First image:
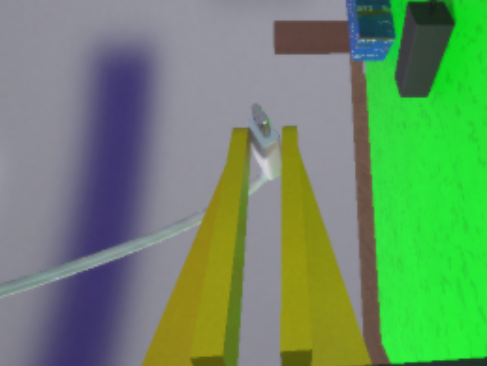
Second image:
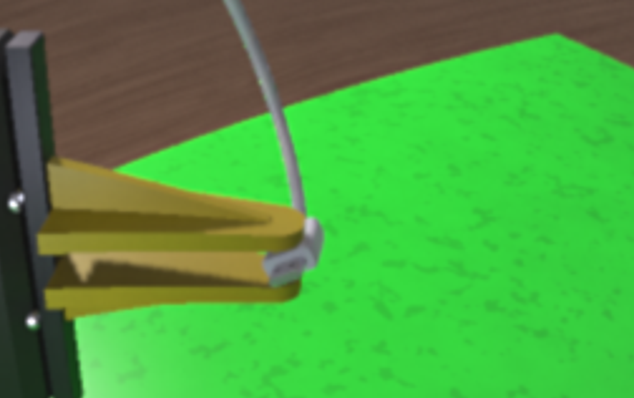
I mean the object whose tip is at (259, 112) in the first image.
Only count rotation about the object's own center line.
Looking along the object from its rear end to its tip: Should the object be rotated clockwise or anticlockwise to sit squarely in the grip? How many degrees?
29° anticlockwise
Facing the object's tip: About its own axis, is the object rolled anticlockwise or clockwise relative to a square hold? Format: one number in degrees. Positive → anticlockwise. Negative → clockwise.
29
